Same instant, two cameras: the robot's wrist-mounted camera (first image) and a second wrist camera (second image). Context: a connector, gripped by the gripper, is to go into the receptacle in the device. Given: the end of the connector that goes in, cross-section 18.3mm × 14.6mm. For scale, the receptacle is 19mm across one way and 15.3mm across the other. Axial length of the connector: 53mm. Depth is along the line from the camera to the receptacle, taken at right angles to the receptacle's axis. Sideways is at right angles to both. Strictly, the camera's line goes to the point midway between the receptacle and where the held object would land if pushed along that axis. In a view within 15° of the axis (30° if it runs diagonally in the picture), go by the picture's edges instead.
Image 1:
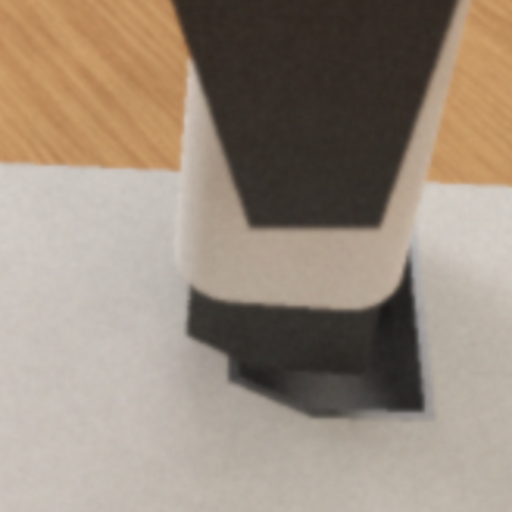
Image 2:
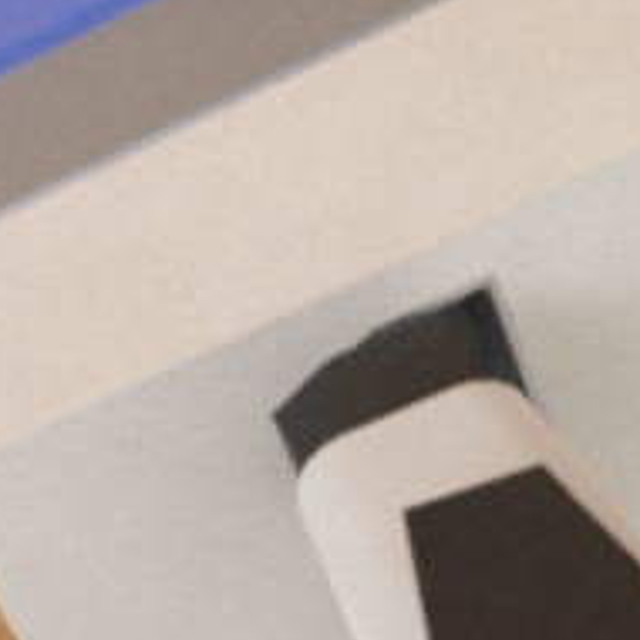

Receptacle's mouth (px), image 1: (327, 313)
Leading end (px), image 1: (275, 281)
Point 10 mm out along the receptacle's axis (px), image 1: (342, 240)
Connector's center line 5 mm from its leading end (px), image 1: (281, 244)
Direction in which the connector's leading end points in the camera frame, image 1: [-0.11, 0.70, 0.71]
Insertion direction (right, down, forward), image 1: [-0.10, 0.69, 0.71]
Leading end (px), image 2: (380, 436)
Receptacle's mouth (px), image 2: (432, 415)
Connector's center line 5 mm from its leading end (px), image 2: (404, 472)
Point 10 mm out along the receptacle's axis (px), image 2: (485, 490)
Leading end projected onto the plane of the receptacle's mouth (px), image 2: (372, 423)
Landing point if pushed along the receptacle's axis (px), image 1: (273, 293)

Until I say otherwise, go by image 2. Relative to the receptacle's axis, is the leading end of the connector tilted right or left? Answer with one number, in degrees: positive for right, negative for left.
0

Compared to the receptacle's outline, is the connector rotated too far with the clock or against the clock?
with

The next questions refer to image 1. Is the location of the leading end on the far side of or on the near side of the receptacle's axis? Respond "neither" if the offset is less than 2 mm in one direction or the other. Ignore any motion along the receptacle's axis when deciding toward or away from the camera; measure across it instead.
neither

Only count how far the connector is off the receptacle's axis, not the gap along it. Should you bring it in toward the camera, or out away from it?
In toward the camera

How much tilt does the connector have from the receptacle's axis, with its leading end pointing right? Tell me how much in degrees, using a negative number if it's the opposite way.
0
